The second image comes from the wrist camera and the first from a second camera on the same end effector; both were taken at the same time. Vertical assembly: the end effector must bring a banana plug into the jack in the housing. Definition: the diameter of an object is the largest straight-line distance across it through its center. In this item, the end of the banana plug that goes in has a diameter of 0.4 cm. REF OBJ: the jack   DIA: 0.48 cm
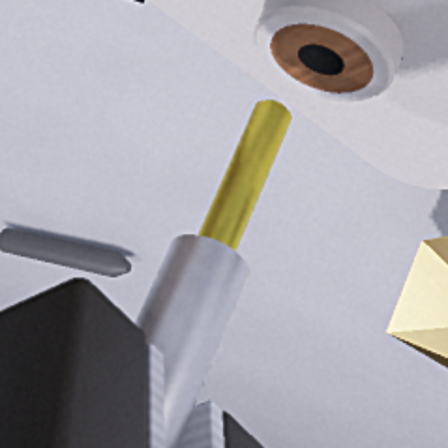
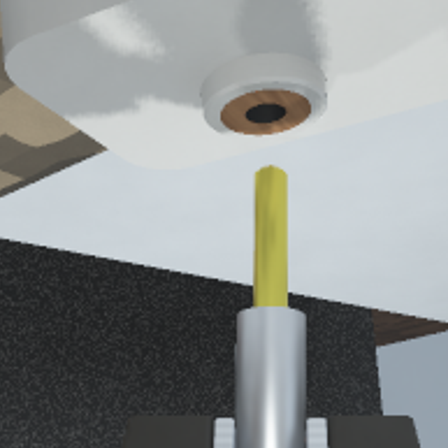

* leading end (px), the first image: (274, 109)
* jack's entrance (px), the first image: (321, 59)
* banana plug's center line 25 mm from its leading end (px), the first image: (181, 323)
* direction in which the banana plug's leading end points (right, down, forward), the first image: [0.38, -0.86, 0.33]
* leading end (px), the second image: (270, 171)
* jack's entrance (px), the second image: (265, 113)
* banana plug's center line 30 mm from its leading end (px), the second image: (270, 419)
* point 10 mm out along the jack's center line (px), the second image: (273, 197)
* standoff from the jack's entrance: 5.5 mm
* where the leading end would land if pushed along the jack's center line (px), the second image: (266, 126)
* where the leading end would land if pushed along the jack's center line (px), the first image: (294, 62)
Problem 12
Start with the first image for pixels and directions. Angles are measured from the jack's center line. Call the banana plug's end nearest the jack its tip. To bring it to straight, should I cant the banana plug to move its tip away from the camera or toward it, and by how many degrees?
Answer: Tip toward the camera, 7°
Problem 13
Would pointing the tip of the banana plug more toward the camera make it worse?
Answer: No
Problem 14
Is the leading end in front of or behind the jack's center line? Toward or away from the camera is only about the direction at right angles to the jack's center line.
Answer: behind
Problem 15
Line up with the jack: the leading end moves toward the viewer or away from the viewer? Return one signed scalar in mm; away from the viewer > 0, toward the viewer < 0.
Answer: -2.2
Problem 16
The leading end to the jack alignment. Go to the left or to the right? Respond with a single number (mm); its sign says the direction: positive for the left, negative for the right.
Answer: -2.3
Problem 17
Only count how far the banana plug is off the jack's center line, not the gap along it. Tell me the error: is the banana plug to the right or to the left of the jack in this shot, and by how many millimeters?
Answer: To the left, 2.3 millimeters
